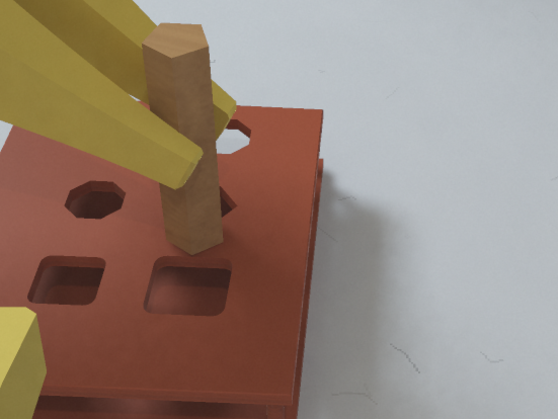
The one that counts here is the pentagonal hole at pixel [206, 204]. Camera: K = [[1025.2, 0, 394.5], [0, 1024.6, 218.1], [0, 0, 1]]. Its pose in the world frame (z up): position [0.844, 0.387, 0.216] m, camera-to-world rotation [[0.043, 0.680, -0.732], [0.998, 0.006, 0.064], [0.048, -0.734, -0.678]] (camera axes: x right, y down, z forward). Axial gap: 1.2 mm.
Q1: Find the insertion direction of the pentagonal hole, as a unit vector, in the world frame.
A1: [0.00, 0.00, -1.00]

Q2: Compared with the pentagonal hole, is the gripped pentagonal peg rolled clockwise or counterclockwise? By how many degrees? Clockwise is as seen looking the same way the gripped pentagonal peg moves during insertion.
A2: Clockwise, 17 degrees

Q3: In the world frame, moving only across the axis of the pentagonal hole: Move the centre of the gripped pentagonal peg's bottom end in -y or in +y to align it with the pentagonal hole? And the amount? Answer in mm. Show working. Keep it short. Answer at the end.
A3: Move right ≈ 4.5 mm, along [-0.17, 0.99, 0.00]
Move away from the camera ≈ 15.3 mm, along [-0.99, -0.17, 0.00]
y: 4.5 × 0.99 + 15.3 × -0.17 = 1.9 mm
Answer: +y, 1.9 mm

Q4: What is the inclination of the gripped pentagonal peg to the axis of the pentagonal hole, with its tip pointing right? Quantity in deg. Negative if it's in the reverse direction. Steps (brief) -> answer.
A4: Tip at (196, 234)
50 mm back along its center line: (183, 109)
If it were straight, that would be at (181, 110)
The difference has a component of 2.1 px right
At about 3.51 px/mm, that's 2.1 / 3.51 = 0.6 mm
Its rear end leans asin(0.6 / 50) = 1° that way, so its tip points left
Answer: -1

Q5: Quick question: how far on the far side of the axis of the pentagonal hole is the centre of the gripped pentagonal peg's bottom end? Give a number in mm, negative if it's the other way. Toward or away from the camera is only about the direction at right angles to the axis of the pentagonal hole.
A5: -15.3

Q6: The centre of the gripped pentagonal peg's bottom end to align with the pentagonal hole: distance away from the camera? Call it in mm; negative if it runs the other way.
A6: 15.3

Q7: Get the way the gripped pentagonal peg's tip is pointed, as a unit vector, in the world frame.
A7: [0.00, -0.01, -1.00]

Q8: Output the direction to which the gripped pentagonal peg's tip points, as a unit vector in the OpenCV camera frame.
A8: [-0.06, 0.74, 0.67]

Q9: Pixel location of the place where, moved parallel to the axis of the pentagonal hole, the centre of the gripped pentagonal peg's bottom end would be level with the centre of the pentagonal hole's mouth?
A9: (196, 237)
